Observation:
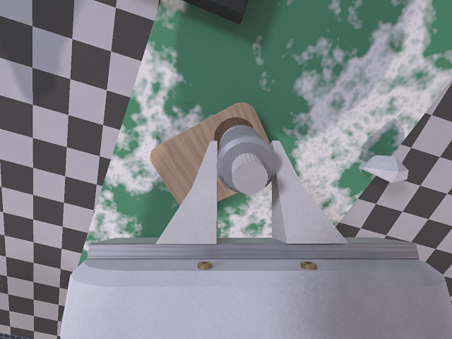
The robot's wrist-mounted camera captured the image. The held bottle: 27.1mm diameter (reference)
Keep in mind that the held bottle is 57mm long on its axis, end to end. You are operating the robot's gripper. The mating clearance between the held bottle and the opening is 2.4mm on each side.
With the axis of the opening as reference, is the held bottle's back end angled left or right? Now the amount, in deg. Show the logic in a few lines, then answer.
Leading end at x=240, y=145
50 mm back along its center line: x=248, y=172
If it were straight, that would be at x=251, y=172
The difference has a component of 3.0 px left
At about 2.42 px/mm, that's 3.0 / 2.42 = 1.2 mm
Its back end leans asin(1.2 / 50) = 1° that way, so its leading end points right
Final answer: Left, 1°
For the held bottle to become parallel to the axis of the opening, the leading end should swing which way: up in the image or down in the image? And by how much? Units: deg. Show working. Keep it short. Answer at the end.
Leading end at x=240, y=145
50 mm back along its center line: x=248, y=172
If it were straight, that would be at x=251, y=172
The difference has a component of 0.1 px up in the image
At about 2.27 px/mm, that's 0.1 / 2.27 = 0.0 mm
Its back end leans asin(0.0 / 50) = 0° that way
Final answer: 0°
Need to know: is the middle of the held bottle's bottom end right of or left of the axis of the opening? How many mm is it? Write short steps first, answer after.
Leading end at x=240, y=145, opening at x=235, y=139
Gap along the axis ≈ 18.5 mm
Pushed straight in, it lands at x=238, y=139
Its miss has a component of 2.9 px right
Scale that way ≈ 1.34 px/mm
Offset = 2.9 / 1.34 = 2.2 mm
Final answer: Right, 2.2 mm
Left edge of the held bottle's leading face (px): x=222, y=145
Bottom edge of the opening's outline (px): x=234, y=159
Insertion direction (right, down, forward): [0.01, -0.31, 0.95]
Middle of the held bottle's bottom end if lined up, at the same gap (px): x=237, y=144
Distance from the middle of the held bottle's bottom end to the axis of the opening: 2.2 mm
